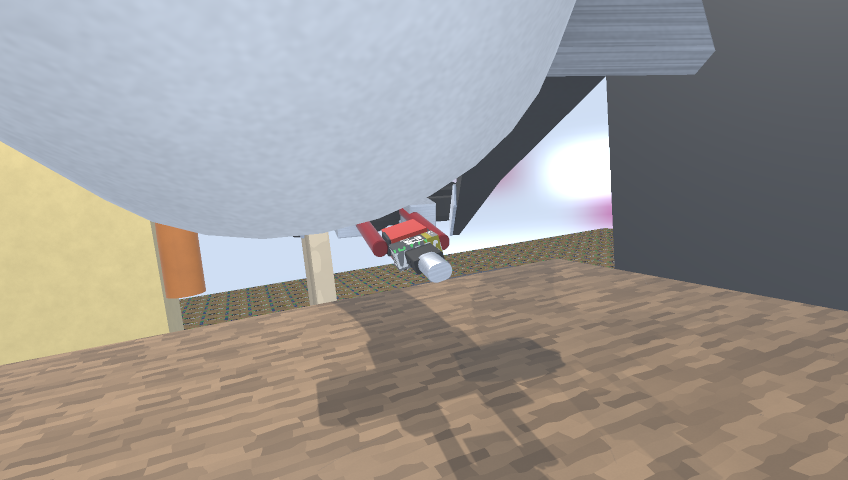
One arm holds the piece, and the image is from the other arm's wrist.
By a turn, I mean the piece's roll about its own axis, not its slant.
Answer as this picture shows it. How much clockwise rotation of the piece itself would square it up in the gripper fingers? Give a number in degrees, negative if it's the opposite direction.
14
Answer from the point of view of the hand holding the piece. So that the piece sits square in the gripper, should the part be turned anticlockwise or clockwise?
Anticlockwise
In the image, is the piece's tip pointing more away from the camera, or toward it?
Toward
